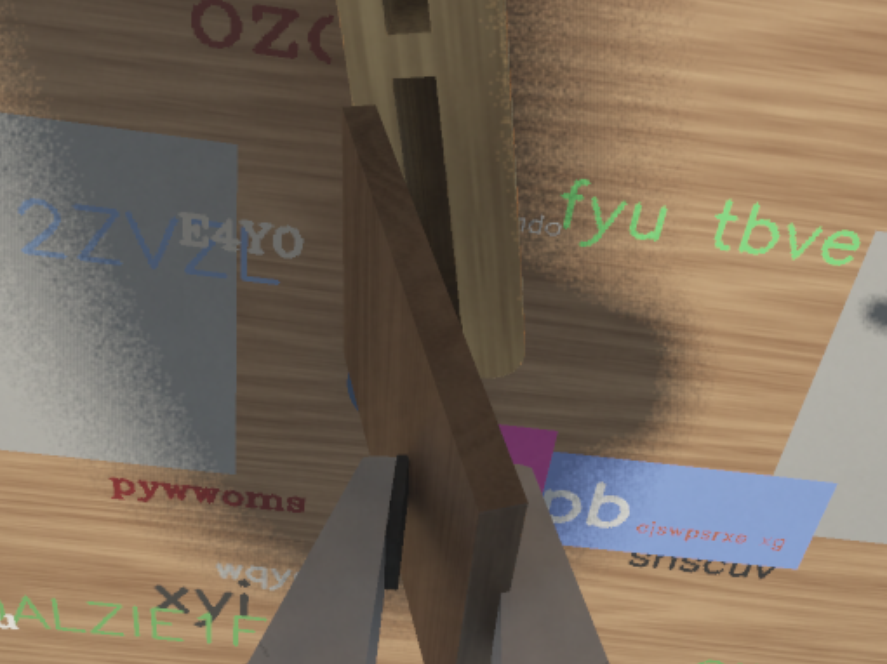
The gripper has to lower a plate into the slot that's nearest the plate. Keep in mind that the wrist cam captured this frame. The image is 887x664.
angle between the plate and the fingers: 22 deg
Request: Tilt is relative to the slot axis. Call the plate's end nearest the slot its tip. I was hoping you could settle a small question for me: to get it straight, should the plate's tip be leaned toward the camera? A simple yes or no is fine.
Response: No
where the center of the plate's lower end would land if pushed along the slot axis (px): [363, 217]
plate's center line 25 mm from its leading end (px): [384, 327]
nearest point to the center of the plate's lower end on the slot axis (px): [428, 250]
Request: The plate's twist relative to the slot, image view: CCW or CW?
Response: CW
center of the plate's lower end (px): [357, 241]
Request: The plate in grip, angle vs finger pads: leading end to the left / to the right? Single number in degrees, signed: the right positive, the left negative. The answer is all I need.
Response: -18
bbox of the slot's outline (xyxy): [392, 76, 463, 351]
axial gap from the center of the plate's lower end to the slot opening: 9.9 mm
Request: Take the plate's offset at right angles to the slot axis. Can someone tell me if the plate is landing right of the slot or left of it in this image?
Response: It's landing left of it.
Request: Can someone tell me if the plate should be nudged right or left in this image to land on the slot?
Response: It should be nudged right.
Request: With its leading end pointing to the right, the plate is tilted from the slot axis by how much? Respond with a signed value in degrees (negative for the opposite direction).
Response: -18
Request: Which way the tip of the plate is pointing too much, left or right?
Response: It points too much to the left.
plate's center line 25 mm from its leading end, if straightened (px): [341, 311]
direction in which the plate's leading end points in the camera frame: [-0.29, -0.67, 0.68]
